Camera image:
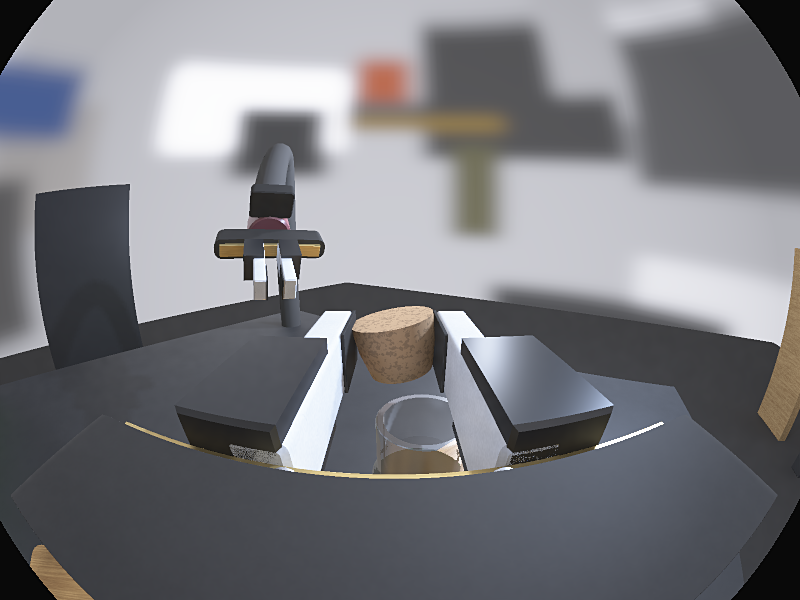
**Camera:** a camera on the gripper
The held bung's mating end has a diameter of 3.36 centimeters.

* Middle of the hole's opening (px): [424, 418]
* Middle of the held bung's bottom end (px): [401, 368]
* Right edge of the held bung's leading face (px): [432, 363]
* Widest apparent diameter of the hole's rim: 82 px
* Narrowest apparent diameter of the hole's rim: 47 px
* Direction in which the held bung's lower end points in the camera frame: [0.19, 0.97, 0.18]
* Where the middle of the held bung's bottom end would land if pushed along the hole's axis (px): [401, 397]
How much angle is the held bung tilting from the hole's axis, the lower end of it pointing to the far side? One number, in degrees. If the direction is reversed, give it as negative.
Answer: 0
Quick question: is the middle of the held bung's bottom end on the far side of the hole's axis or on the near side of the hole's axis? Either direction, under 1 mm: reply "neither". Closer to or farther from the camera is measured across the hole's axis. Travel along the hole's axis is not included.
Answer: Far side
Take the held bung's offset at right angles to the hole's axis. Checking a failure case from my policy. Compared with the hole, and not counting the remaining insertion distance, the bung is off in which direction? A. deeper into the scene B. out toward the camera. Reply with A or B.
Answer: A
